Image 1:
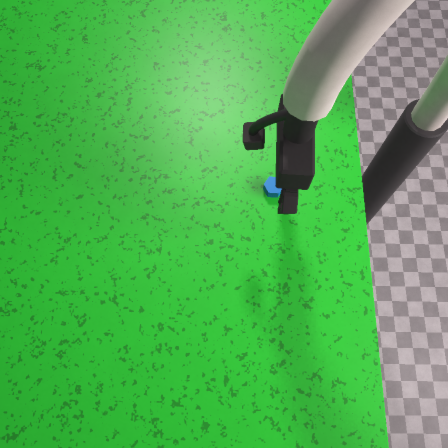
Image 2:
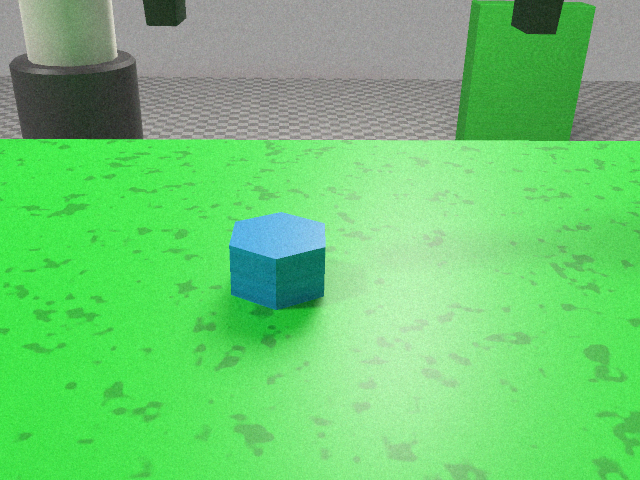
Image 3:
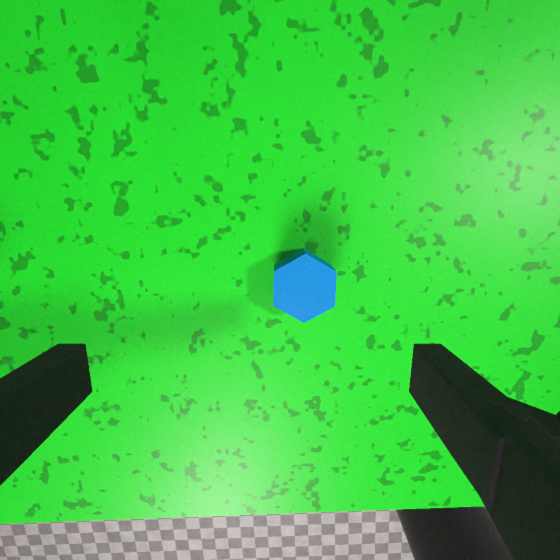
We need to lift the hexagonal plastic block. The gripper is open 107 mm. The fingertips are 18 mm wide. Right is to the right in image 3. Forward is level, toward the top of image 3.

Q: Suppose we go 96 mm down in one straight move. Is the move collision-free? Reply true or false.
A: false
